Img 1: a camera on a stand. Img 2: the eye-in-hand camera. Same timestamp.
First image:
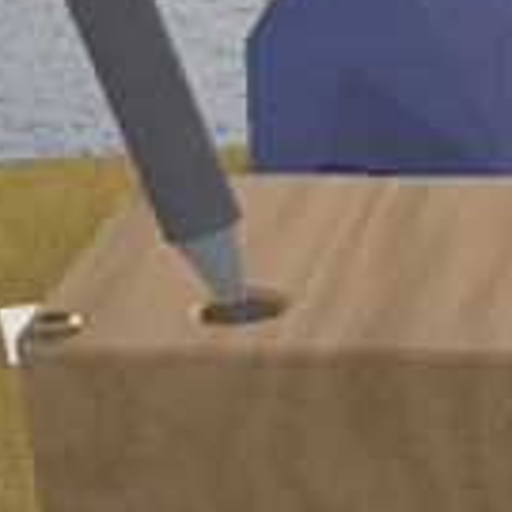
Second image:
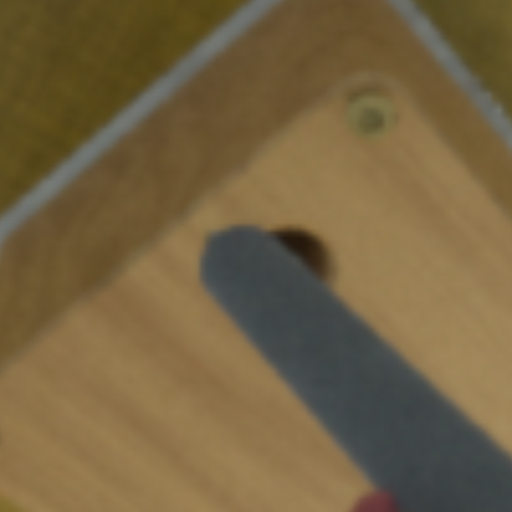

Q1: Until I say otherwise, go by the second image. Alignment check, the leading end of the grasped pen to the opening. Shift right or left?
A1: Right
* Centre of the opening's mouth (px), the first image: [239, 306]
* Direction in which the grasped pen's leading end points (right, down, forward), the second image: [-0.47, -0.40, 0.79]
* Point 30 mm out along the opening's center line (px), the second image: [298, 384]
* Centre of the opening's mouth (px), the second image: [289, 268]

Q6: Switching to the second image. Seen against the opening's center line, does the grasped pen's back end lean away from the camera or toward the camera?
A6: Toward

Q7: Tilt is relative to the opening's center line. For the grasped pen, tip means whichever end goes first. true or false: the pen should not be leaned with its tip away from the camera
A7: true
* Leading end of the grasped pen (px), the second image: [210, 233]
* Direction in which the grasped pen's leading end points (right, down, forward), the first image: [0.30, 0.90, 0.31]
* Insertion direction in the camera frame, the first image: [0.00, 0.91, 0.42]
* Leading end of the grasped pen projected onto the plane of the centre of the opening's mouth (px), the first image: [245, 339]
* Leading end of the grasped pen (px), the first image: [243, 324]
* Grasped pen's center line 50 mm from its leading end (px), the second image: [350, 379]

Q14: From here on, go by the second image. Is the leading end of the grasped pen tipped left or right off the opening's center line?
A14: Left

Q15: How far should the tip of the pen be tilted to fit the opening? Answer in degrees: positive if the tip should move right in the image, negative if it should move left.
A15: +17°
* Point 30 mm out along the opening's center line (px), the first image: [216, 96]
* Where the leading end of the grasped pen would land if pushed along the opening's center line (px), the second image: [210, 226]
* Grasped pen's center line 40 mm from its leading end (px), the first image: [126, 39]

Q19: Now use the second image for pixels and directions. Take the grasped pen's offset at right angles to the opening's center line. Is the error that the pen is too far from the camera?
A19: No

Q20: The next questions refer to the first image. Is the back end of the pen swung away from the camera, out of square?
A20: Yes

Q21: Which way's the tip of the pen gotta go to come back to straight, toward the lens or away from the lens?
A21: Away

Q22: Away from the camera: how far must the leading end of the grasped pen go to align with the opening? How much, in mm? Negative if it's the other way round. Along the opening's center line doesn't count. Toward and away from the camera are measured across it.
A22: 11.9

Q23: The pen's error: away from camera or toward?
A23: Toward the camera.
